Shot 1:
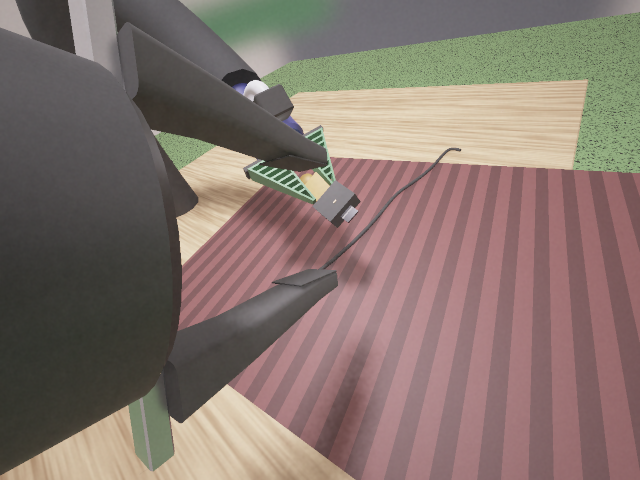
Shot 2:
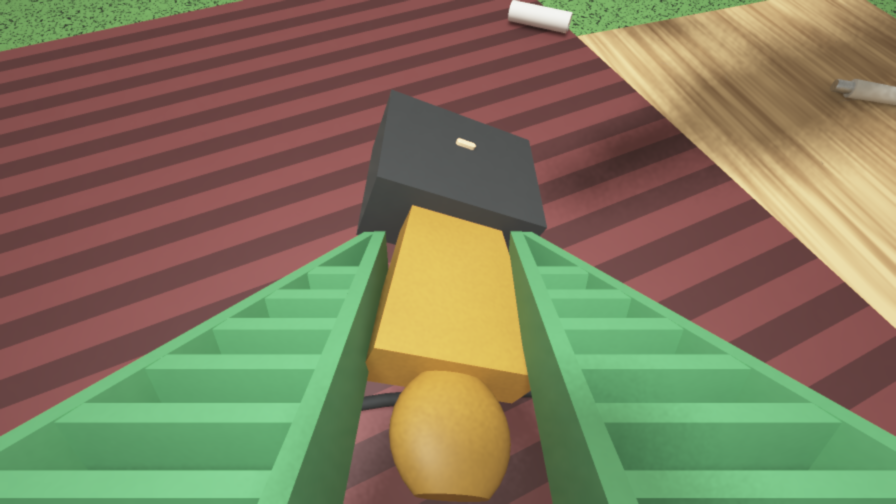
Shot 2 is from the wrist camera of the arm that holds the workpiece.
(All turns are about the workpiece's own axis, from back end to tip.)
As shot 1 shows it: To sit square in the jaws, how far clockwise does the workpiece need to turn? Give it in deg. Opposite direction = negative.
+22.3
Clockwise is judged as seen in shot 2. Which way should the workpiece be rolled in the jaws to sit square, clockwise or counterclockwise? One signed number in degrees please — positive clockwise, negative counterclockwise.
-22.3
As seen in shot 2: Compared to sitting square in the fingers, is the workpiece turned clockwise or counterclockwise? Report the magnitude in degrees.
22.3° clockwise
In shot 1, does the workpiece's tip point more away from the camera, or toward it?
toward
